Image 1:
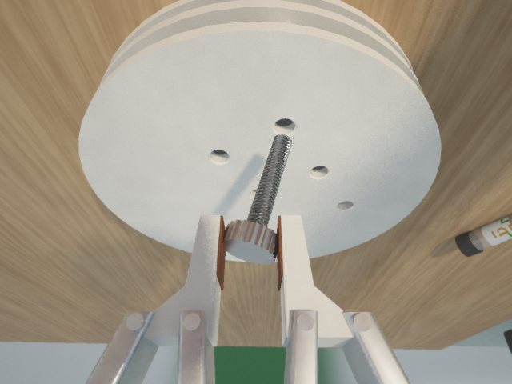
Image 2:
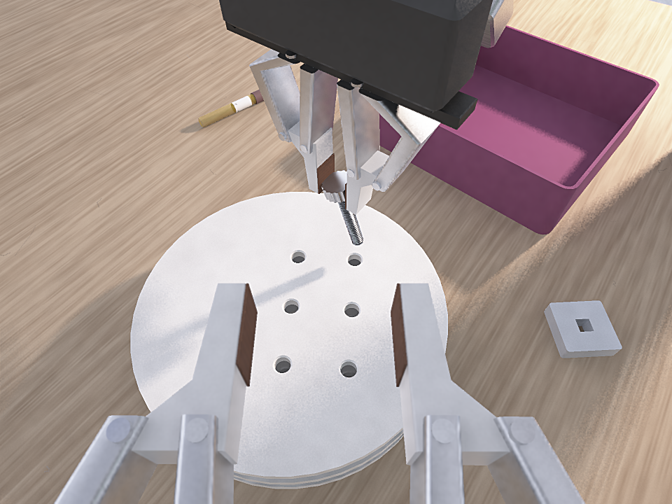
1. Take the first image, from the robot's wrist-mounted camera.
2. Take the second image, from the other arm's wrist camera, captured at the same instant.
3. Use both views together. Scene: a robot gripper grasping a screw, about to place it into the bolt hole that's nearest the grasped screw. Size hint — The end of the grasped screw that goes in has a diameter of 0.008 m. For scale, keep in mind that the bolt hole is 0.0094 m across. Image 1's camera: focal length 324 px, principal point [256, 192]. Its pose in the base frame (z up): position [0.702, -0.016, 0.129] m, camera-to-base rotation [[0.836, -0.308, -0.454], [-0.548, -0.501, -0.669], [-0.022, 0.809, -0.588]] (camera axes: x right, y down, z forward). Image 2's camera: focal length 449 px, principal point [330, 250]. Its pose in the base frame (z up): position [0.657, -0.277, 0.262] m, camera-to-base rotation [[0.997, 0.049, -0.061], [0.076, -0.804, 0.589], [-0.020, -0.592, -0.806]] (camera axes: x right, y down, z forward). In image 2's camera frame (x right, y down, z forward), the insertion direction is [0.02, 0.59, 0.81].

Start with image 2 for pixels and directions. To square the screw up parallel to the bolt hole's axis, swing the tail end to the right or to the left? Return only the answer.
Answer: right
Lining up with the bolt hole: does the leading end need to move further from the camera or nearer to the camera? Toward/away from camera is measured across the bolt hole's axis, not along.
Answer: nearer
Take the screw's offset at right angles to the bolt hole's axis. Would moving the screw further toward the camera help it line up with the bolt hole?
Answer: Yes
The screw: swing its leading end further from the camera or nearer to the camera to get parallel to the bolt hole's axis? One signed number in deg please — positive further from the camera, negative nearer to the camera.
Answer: 4
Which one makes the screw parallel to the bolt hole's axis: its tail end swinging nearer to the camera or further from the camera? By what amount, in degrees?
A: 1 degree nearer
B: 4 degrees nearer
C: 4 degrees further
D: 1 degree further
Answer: B
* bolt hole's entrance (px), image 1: [284, 127]
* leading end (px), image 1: [283, 140]
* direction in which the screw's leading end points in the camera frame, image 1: [0.28, -0.82, 0.50]
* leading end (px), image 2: [358, 241]
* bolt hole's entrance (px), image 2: [354, 259]
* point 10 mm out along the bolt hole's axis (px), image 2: [354, 250]
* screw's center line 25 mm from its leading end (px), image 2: [348, 214]
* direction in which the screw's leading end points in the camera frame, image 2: [0.27, 0.64, 0.72]
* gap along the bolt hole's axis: 0.0130 m
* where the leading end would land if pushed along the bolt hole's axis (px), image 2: [357, 253]
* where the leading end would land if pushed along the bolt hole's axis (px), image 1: [282, 118]
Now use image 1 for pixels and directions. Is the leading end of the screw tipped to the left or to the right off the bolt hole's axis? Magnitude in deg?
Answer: 15 degrees right
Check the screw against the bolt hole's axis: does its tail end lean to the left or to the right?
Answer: left
